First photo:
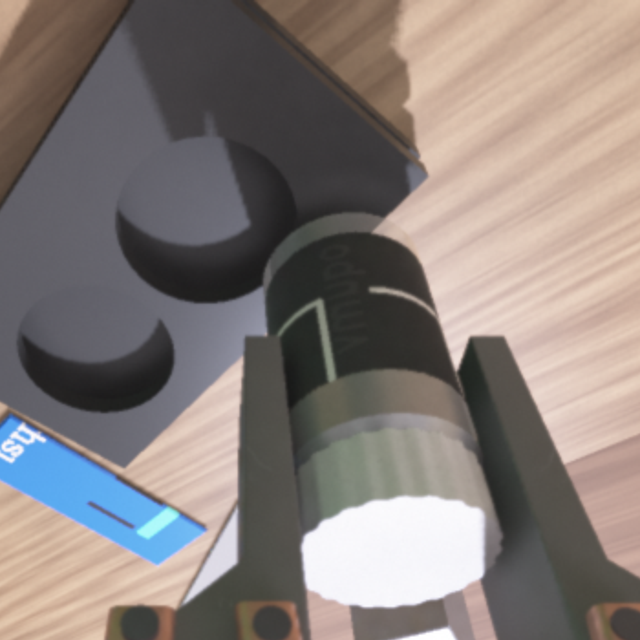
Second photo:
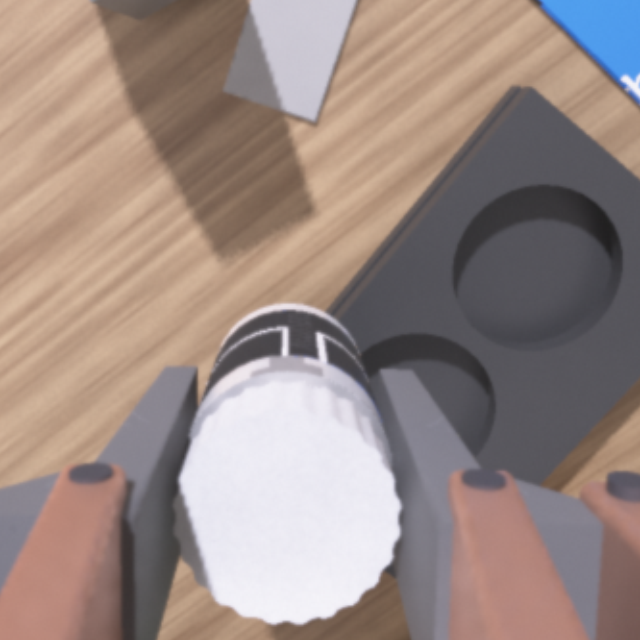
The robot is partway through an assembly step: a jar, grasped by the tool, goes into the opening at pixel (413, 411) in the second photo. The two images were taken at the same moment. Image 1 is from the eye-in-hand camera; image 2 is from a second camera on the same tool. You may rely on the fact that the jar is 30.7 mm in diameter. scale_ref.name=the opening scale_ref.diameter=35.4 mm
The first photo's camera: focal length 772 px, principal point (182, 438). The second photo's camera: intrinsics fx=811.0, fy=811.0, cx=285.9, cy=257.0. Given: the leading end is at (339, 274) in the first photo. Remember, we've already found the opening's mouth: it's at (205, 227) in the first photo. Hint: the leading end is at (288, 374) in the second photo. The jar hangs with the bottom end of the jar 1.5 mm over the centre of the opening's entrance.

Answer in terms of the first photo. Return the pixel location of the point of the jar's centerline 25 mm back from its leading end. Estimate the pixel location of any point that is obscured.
(356, 360)
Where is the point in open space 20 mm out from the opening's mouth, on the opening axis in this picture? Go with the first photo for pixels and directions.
(203, 282)
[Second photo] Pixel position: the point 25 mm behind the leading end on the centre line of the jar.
(288, 413)
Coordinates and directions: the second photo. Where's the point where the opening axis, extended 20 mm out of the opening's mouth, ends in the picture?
(432, 455)
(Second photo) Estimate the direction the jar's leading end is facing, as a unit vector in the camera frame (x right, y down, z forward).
[0.01, -0.14, 0.99]
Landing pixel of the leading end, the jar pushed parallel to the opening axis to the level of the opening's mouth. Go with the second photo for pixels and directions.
(288, 371)
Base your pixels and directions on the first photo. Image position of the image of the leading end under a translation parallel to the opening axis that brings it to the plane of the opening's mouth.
(338, 270)
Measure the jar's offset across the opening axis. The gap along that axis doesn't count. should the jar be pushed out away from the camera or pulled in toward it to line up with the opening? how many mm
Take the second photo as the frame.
pushed out away from the camera, 16.1 mm
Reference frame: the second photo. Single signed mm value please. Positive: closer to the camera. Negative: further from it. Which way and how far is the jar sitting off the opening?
16.1
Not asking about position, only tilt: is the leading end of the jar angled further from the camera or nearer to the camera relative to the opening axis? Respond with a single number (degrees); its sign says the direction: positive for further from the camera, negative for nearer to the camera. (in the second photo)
5.7
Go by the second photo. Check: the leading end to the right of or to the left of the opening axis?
left
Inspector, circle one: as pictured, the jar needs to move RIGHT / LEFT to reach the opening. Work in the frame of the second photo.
Right
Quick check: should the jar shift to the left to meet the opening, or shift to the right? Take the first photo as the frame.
It should shift to the left.
